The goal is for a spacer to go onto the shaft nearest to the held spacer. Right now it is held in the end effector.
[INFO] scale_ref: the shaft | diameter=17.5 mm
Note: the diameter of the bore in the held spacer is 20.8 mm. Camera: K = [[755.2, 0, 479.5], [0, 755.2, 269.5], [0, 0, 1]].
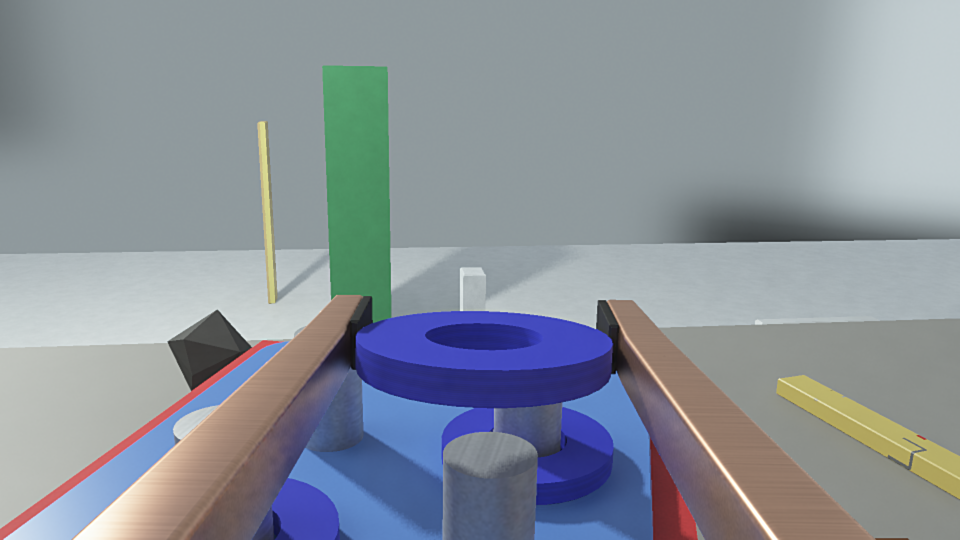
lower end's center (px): (483, 368)
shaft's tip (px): (490, 453)
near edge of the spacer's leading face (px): (481, 408)
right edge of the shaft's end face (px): (537, 454)
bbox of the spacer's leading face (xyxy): [356, 339, 609, 408]
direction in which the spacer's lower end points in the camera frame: [-0.03, 0.99, 0.14]
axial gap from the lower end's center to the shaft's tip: 17.3 mm
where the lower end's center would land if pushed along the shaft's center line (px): (481, 456)

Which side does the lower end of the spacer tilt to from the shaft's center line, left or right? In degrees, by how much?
0°

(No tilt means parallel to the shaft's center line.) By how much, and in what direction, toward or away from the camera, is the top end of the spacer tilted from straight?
7° away from the camera

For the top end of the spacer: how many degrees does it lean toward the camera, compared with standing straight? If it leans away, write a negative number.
-7°

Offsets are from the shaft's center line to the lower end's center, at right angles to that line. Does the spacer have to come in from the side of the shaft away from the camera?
No

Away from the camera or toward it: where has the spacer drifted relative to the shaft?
Toward it
